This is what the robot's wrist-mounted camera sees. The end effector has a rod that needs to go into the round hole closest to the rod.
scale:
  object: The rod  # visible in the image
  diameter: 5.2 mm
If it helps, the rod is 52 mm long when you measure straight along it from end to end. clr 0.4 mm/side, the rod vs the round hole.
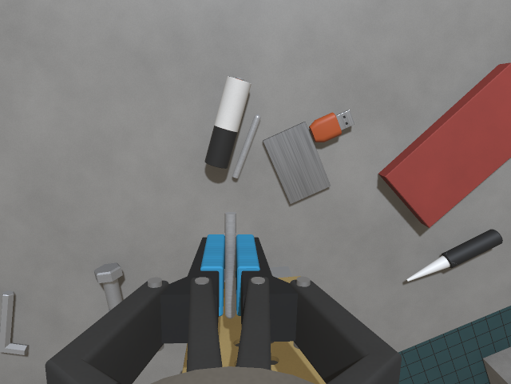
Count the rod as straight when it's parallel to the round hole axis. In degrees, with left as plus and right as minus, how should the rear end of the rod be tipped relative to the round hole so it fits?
+3.9°
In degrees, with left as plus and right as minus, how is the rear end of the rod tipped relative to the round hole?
-3.9°
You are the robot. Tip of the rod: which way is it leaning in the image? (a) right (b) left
b
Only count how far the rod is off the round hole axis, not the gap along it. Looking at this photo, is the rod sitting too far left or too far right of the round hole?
It's sitting too far left.
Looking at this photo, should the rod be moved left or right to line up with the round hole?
It should be moved right.
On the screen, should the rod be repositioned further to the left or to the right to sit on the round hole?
It should be repositioned further to the right.
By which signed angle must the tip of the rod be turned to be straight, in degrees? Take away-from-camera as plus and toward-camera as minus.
+3.6°
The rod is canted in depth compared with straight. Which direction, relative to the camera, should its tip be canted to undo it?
Away from the camera
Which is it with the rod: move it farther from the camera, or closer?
Move it farther from the camera, 1.6 mm.
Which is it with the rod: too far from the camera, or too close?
Too close to the camera, 1.6 mm.
